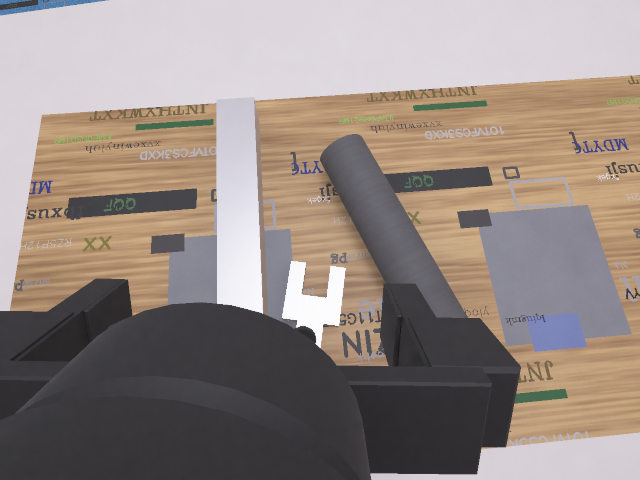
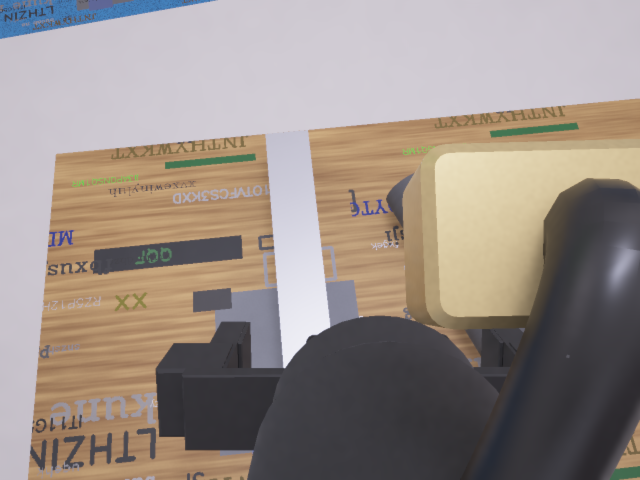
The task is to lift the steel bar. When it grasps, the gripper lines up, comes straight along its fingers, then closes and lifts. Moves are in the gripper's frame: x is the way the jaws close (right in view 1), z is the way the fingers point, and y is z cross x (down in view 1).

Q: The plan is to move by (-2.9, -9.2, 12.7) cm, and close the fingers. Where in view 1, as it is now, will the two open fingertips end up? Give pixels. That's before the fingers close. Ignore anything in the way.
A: (164, 62) and (306, 65)

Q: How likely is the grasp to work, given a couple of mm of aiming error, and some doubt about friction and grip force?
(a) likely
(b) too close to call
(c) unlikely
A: c

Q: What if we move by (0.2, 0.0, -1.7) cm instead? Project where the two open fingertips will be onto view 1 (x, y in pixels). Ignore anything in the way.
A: (111, 334) and (397, 338)

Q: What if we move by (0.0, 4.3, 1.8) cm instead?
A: (165, 383) and (367, 385)

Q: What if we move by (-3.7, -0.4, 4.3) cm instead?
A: (89, 252) and (280, 255)

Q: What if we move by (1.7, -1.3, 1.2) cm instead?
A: (192, 257) and (426, 261)

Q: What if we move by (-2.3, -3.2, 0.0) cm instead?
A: (43, 208) and (313, 213)

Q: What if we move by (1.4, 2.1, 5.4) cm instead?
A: (218, 297) and (390, 300)

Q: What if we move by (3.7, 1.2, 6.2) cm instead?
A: (269, 273) and (436, 276)

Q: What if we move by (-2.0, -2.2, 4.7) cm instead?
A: (128, 209) and (320, 212)
